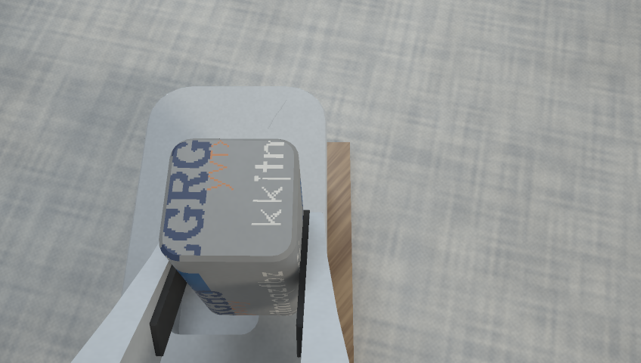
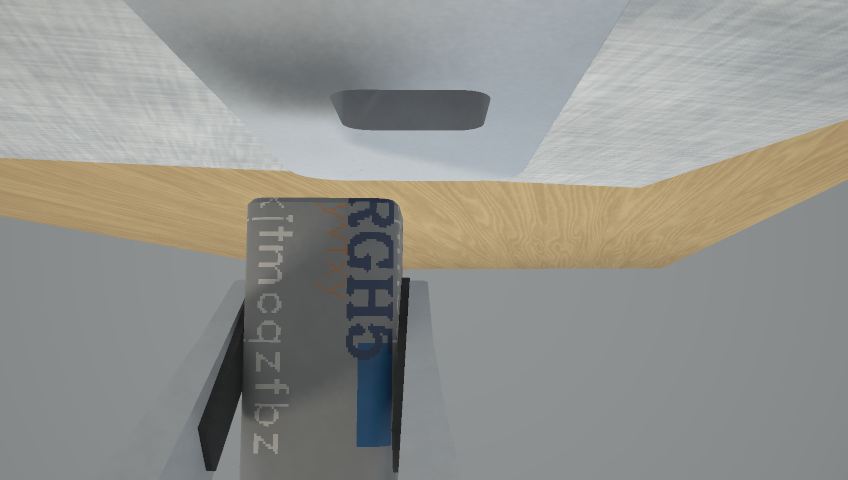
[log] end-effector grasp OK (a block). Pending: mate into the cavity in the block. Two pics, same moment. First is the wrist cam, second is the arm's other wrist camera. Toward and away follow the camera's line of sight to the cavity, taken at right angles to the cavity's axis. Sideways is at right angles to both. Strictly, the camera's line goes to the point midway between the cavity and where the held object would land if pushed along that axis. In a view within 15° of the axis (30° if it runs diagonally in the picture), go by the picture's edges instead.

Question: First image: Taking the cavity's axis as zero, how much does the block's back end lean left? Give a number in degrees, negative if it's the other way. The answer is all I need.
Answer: 0
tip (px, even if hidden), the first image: x=257, y=267
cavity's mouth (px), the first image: x=213, y=287
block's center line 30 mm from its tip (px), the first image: x=233, y=203
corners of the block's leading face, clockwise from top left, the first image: x=216, y=225, x=302, y=226, x=300, y=312, x=208, y=312
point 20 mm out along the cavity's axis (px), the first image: x=193, y=257
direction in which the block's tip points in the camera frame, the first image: [0.00, 0.42, 0.91]
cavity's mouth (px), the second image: x=411, y=112
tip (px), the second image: x=330, y=207
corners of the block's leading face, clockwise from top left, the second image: x=248, y=197, x=393, y=198, x=399, y=216, x=277, y=216
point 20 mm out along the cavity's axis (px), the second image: x=410, y=275
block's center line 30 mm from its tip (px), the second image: x=325, y=460
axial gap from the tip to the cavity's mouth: 0.0118 m
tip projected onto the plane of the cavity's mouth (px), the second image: x=332, y=113
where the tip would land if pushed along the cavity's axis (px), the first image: x=263, y=284
